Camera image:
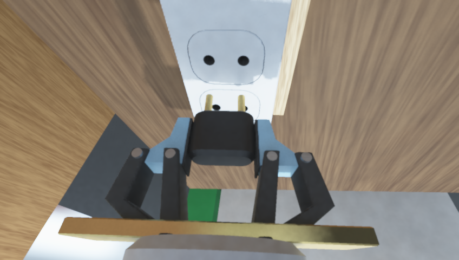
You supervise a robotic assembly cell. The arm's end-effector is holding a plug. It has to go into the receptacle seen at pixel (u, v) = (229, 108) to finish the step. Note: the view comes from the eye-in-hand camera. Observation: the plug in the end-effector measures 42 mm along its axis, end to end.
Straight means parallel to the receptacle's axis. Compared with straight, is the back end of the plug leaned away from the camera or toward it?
Away from the camera
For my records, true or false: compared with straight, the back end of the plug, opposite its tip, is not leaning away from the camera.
False
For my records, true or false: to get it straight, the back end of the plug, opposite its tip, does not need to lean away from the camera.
True
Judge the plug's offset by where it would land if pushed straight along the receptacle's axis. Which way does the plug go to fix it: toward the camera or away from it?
Away from the camera, 18 mm.
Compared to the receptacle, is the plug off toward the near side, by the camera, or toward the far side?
Toward the near side, 18 mm.
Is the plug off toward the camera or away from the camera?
toward the camera
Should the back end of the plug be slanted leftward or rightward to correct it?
It should be slanted leftward.
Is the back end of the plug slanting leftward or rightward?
It slants rightward.
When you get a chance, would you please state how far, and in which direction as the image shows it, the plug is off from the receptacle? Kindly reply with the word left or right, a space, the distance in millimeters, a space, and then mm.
left 4 mm
